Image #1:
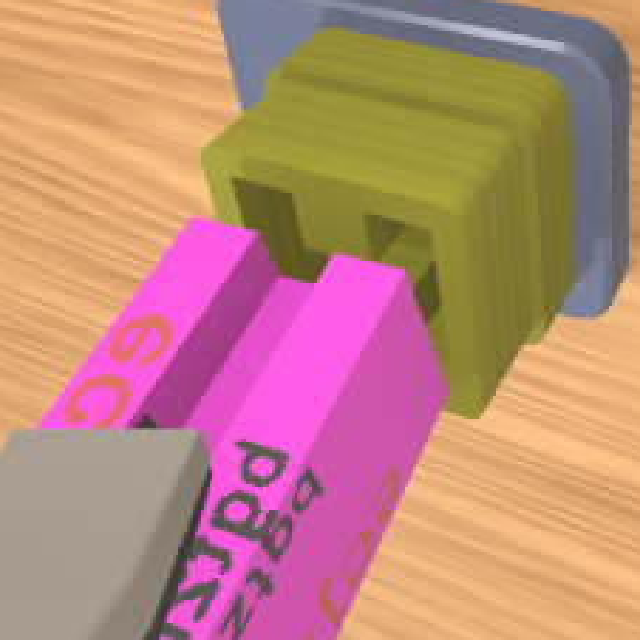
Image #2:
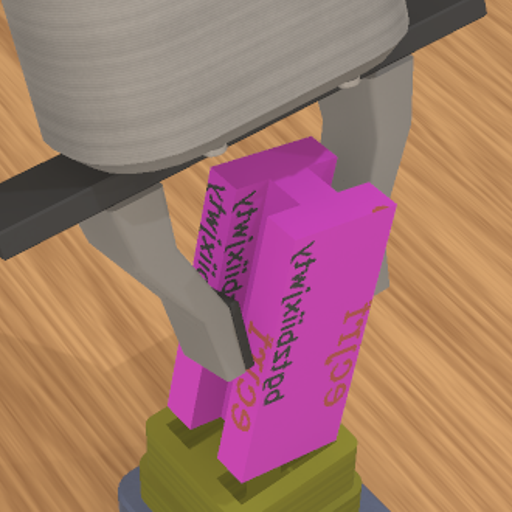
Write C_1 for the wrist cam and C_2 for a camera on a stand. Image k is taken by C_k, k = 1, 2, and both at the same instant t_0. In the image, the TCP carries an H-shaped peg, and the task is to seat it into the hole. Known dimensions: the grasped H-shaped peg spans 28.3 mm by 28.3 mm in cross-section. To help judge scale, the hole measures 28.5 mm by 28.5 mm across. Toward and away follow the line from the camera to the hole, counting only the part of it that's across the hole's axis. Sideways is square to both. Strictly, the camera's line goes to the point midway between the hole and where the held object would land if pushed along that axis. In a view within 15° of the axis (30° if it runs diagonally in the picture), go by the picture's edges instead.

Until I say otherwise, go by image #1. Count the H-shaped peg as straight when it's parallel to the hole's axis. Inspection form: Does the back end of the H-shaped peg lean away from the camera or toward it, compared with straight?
The back end leans 9° away from the camera.
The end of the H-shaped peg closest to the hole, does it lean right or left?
It leans left.
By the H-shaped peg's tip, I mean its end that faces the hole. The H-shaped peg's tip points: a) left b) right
a
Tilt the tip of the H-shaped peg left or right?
Right
